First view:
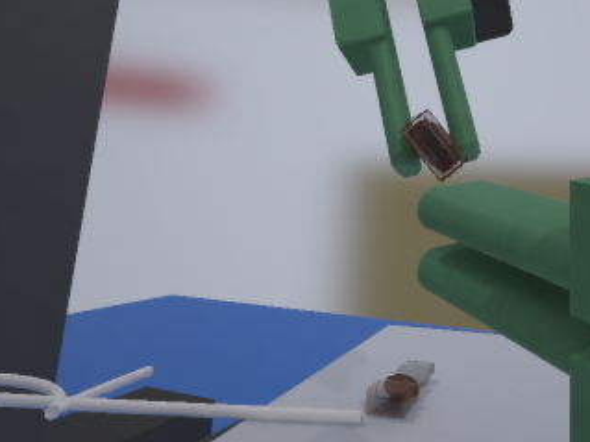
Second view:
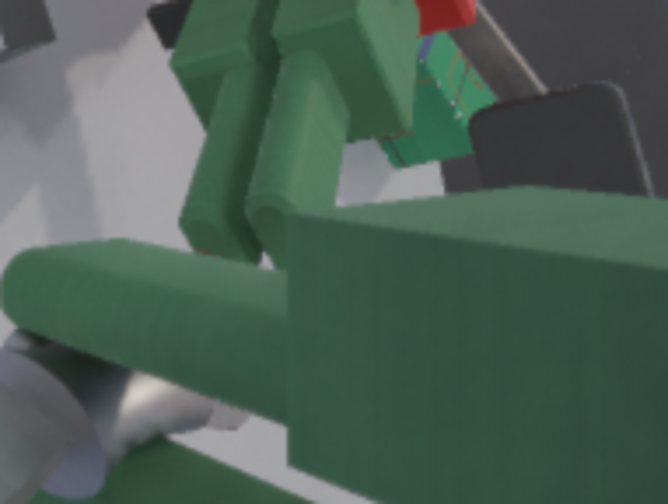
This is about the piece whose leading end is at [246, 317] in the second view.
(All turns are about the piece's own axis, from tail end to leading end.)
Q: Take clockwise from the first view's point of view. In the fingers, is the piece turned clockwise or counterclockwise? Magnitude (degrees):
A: 26 deg counterclockwise
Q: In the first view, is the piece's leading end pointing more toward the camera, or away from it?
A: Toward
